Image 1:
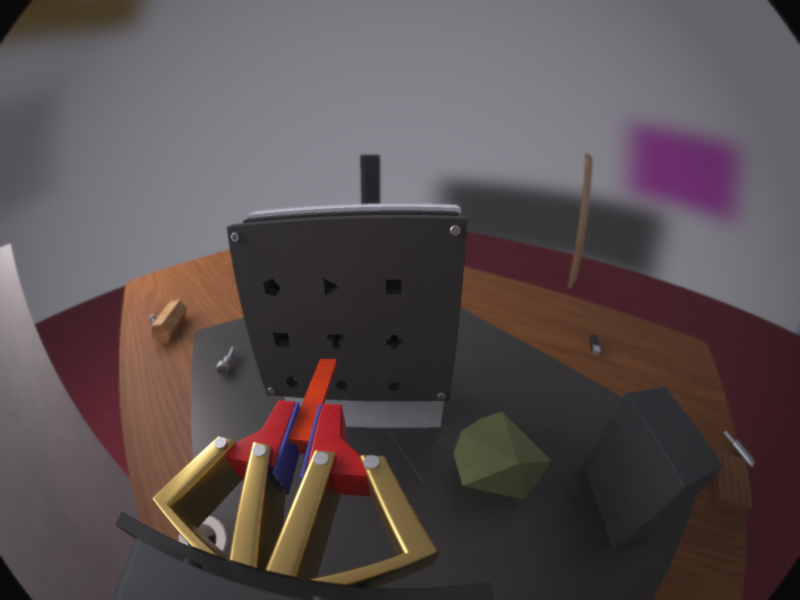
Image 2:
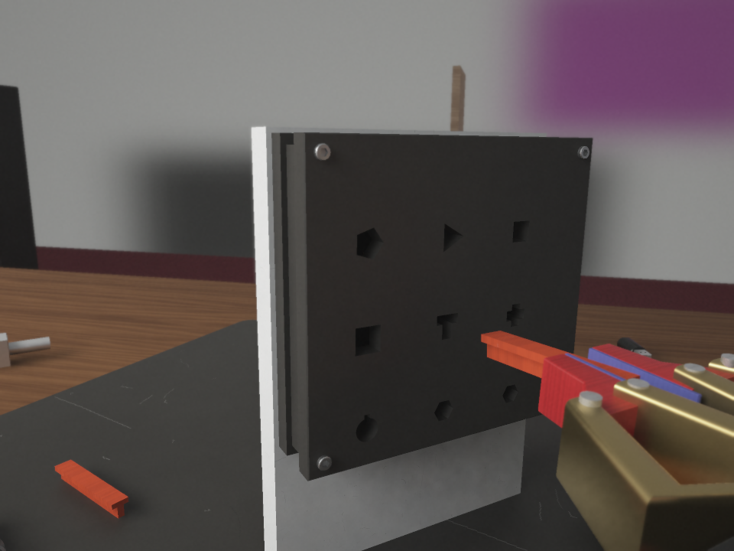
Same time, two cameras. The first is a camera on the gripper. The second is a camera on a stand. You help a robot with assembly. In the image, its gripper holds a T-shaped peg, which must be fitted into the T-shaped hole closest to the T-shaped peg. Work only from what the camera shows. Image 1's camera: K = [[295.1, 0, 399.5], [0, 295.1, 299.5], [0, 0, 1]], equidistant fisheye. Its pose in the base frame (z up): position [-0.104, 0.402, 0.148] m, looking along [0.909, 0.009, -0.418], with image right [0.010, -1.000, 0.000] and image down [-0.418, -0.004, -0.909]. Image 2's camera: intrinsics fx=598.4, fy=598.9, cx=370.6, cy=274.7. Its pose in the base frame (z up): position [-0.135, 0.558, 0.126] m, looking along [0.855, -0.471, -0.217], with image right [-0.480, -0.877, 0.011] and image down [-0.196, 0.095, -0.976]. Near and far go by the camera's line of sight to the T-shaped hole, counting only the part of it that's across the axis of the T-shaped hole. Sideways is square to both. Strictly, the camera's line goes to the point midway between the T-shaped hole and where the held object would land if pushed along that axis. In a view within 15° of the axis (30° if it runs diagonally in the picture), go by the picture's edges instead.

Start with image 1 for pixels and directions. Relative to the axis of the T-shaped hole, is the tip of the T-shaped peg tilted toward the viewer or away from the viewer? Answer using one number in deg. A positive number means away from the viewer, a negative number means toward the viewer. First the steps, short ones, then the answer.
Tip at (329, 365)
50 mm back along its center line: (302, 445)
If it were straight, that would be at (303, 450)
The difference has a component of 4.2 px toward the viewer
At about 1.52 px/mm, that's 4.2 / 1.52 = 2.8 mm
Its rear end leans asin(2.8 / 50) = 3° that way, so its tip points away from the viewer
Final answer: 3

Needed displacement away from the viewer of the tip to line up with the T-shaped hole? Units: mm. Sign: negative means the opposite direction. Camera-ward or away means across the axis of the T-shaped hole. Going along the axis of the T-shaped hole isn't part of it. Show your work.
Image 1: tip at (329, 365), T-shaped hole at (335, 341)
Image 2: tip at (490, 344), T-shaped hole at (447, 326)
Let g be the gap along the axis, d the offset away from image 1's camera, and s the offset to the right in image 1
s ≈ 0.8 mm
In image 1 it looks 12.1 mm out along the axis: 0.57 g + 0.82 d = 12.1
In image 2 it looks -0.6 mm across the axis (down is positive): 1.0 d - 0.1 s = -0.6
Solving: g = 22.0 mm, d = -0.5 mm
Final answer: 0.5
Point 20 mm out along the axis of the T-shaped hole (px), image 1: (328, 363)
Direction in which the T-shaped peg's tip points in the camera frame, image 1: [-0.01, -0.36, 0.93]
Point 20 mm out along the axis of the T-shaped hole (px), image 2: (484, 343)
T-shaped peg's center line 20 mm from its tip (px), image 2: (536, 360)
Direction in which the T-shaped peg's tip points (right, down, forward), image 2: [-0.49, -0.14, 0.86]
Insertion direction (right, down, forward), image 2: [-0.49, -0.19, 0.85]
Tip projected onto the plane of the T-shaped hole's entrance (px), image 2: (449, 325)
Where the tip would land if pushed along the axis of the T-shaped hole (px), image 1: (337, 341)
